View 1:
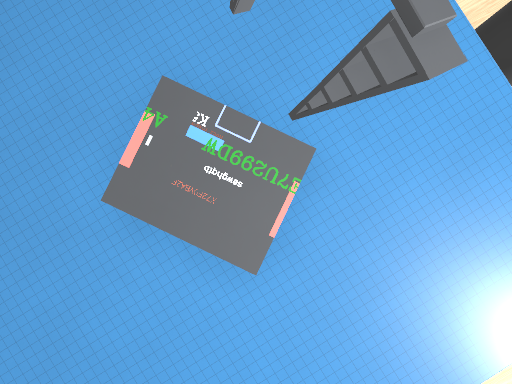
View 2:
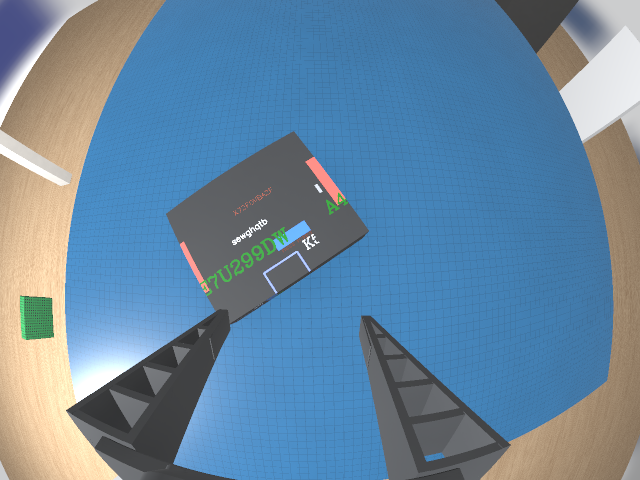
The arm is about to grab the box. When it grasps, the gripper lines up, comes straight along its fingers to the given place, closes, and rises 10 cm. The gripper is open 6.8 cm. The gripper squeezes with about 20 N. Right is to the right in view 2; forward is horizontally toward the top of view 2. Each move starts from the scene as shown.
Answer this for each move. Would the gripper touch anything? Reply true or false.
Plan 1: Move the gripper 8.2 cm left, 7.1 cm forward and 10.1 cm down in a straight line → true
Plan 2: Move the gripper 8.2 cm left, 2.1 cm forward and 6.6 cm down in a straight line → true
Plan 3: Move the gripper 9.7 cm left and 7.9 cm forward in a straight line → false
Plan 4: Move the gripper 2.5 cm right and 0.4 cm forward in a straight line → false
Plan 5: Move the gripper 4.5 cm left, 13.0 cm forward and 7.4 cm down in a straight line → true
